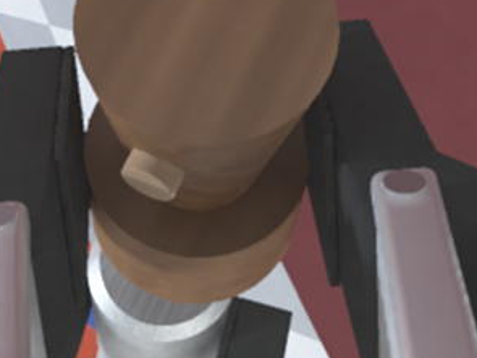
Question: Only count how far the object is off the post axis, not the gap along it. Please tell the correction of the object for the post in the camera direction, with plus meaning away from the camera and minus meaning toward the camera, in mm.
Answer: -0.6 mm
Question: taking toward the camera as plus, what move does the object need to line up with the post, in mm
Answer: +0.6 mm
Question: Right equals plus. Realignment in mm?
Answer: -4.5 mm
